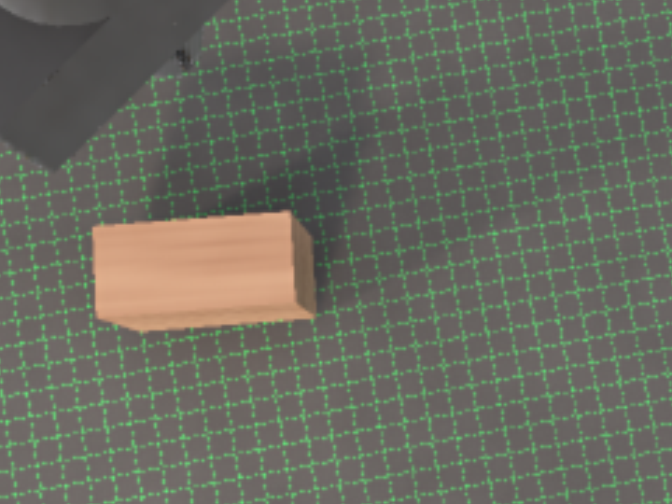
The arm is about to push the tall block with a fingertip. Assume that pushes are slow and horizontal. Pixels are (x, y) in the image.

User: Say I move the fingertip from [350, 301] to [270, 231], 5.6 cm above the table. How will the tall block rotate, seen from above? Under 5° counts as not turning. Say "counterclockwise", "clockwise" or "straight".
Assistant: counterclockwise
